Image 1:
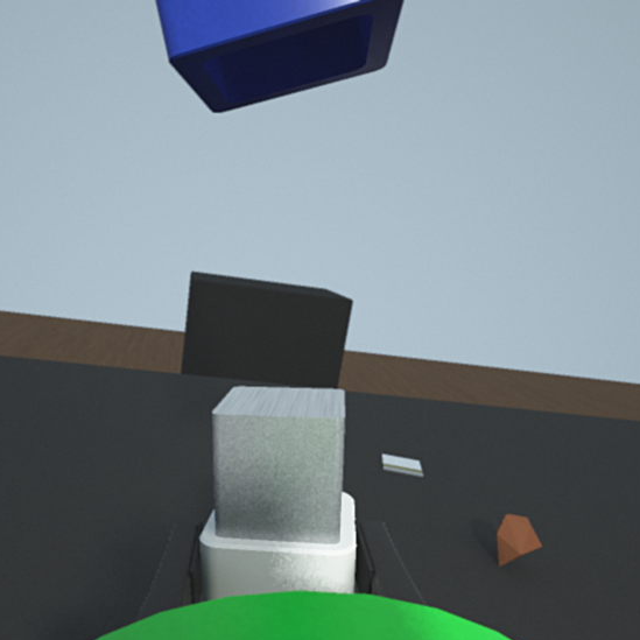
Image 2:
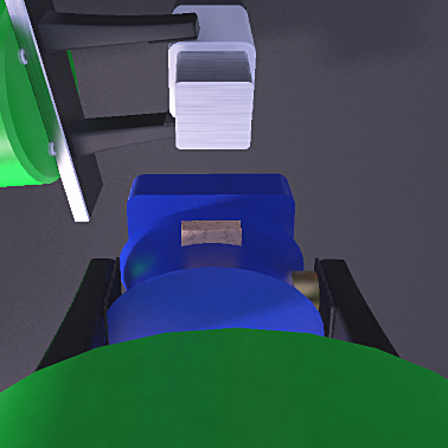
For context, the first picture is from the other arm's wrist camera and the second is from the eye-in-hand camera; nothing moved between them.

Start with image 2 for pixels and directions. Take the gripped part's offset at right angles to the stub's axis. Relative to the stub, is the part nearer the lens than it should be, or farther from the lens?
Farther
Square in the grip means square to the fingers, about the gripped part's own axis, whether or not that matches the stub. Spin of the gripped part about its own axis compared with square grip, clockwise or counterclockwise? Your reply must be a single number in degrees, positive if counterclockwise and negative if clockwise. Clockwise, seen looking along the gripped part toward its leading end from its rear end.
1
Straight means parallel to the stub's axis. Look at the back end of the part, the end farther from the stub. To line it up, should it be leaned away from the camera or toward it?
Away
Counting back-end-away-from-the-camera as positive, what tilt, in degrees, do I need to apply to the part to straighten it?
12 degrees
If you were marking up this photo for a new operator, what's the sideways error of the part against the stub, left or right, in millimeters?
Left, 2 mm
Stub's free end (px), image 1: (283,400)
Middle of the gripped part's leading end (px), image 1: (291,65)
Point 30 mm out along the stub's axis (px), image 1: (284,228)
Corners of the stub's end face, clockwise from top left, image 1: (234,386), (344,389), (344,418), (210,413)
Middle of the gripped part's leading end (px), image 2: (210,242)
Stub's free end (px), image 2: (213,116)
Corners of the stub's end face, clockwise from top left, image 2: (174,82), (253,81), (249,149), (176,149)
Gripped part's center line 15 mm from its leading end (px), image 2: (211,281)
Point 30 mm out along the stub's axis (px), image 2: (216,174)
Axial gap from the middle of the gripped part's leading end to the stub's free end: 54 mm
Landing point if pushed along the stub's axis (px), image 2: (206,119)
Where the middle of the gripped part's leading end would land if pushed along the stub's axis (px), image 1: (287,403)
